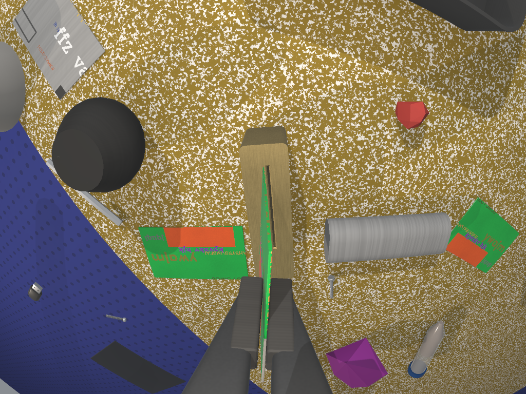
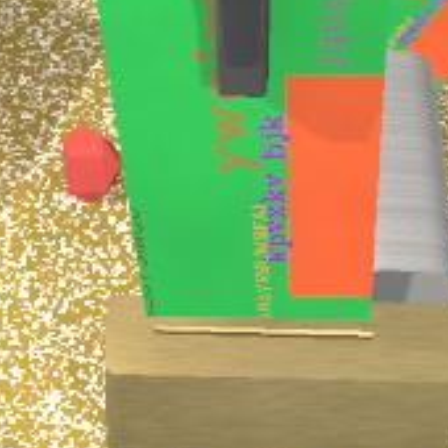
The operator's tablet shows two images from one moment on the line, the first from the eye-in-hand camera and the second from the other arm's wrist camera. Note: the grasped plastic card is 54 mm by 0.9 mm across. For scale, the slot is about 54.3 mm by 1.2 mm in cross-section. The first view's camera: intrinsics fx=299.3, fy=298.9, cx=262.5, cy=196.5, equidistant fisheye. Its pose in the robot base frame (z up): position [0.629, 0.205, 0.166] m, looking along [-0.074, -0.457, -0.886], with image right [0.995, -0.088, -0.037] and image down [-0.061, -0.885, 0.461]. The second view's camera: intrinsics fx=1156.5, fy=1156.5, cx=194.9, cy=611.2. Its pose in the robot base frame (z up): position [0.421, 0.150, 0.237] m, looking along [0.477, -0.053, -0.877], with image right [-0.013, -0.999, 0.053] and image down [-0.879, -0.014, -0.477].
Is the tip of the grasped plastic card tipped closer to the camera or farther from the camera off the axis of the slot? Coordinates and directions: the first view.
farther
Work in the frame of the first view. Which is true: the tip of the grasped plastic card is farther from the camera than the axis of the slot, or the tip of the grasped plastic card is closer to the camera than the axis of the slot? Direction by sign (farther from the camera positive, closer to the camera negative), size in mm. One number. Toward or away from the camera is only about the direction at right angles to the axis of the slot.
-2.6
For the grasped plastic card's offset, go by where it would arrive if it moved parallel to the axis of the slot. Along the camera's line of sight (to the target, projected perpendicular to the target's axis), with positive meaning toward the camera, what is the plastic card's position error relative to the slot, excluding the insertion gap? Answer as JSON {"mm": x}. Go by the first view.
{"mm": 2.6}
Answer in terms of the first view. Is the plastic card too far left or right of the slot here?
left
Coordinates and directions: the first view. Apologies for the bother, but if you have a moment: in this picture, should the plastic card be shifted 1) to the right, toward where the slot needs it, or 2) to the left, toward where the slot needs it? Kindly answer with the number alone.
1
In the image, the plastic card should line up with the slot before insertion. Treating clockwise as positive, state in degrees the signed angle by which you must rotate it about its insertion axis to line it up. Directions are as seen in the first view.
-7°
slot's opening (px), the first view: [271, 210]
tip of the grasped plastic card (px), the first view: [261, 215]
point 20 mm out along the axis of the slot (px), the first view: [271, 229]
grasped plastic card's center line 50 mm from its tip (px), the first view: [263, 265]
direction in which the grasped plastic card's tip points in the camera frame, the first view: [-0.02, -0.33, 0.94]
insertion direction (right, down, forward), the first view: [0.04, -0.46, 0.89]
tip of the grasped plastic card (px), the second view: [256, 317]
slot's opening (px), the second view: [264, 332]
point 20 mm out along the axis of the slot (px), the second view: [273, 274]
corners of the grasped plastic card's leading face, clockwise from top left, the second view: [152, 313], [364, 317], [364, 320], [151, 316]
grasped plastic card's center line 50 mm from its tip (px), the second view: [247, 134]
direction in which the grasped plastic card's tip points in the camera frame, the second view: [0.08, 0.53, 0.84]
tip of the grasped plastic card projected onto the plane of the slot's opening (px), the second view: [252, 347]
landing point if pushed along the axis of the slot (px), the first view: [262, 205]
